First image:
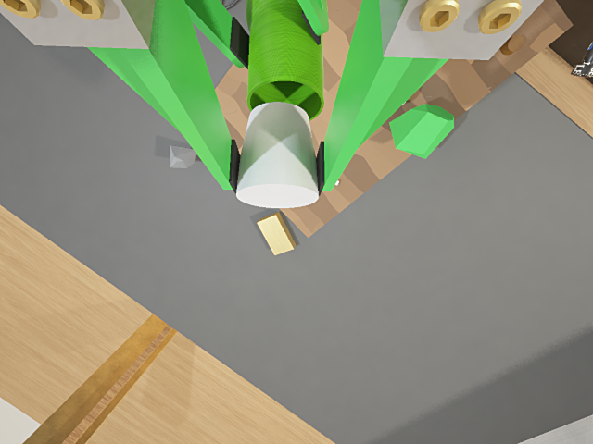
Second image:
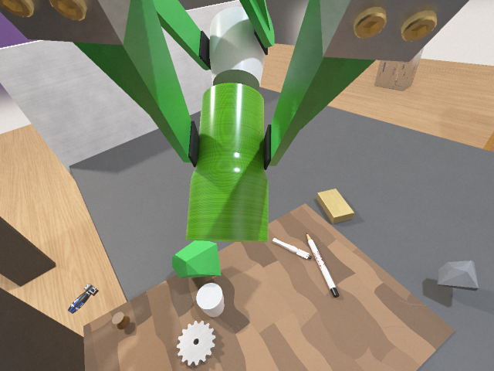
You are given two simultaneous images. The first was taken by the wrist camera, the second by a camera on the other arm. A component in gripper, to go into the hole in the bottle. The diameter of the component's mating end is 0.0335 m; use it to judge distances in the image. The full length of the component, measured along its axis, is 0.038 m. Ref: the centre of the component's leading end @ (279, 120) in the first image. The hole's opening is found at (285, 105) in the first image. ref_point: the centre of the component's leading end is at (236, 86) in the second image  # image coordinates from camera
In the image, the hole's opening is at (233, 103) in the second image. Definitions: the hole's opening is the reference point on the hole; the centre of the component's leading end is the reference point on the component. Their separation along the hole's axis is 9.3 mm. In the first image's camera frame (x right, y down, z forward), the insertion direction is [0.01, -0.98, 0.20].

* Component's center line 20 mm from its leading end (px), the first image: (278, 160)
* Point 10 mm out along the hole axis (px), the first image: (285, 124)
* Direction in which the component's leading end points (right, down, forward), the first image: [0.01, -0.98, 0.20]
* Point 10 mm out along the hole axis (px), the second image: (233, 88)
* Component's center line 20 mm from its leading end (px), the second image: (237, 57)
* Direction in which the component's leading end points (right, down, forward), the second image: [-0.03, 0.97, -0.25]
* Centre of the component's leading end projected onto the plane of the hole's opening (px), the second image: (235, 100)
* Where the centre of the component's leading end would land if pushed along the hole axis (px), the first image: (279, 102)
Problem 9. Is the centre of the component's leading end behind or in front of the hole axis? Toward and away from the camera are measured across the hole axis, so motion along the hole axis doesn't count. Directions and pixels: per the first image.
In front
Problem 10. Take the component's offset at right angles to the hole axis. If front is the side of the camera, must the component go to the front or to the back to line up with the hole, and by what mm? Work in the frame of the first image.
To the back, 2.2 mm.
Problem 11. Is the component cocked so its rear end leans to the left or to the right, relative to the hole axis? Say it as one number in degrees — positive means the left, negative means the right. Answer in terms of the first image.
0
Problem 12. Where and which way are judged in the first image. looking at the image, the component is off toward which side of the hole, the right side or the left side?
the left side
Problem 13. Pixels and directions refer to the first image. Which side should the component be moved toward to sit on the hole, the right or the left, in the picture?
right
